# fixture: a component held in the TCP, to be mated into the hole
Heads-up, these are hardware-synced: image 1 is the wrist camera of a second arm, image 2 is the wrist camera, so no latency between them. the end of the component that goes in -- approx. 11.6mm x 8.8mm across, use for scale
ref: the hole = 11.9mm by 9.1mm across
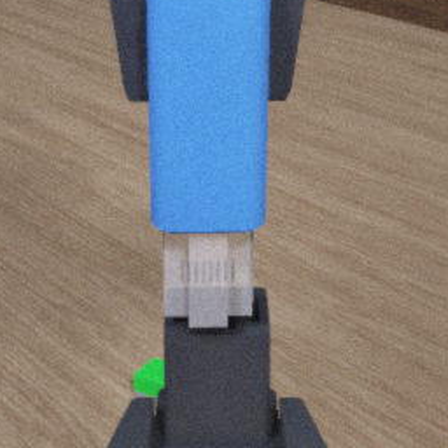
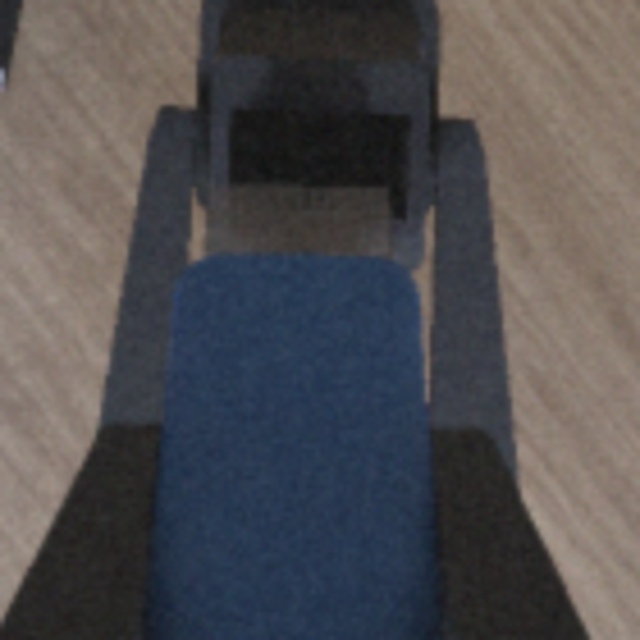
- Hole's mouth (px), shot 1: [216, 309]

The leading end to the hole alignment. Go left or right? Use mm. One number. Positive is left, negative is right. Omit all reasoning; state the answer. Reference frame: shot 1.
-1

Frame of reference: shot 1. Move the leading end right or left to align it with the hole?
Right

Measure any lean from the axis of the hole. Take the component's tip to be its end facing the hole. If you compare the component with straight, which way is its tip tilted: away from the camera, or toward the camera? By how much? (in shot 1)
Away from the camera, 11 degrees

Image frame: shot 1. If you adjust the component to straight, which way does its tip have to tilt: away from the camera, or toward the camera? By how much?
Toward the camera, 11 degrees
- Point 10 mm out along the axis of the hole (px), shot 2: [319, 205]
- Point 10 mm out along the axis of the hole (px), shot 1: [216, 241]
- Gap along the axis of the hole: 3 mm
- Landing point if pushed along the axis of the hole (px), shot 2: [297, 218]
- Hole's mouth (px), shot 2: [318, 164]
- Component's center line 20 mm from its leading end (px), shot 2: [296, 397]

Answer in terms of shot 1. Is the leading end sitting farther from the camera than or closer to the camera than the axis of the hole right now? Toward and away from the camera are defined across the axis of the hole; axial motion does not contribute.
Closer

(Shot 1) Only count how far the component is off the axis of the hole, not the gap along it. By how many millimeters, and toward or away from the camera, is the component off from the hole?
4 mm toward the camera.
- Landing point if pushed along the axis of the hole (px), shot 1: [207, 322]
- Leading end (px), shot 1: [207, 301]
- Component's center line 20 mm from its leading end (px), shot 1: [207, 172]
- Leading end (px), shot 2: [297, 232]

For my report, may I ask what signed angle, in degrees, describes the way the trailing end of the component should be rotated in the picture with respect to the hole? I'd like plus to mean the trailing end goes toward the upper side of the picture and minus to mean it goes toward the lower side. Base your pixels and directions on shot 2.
+11°

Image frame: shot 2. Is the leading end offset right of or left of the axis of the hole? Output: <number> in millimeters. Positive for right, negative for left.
-1

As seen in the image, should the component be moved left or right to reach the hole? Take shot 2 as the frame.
Right
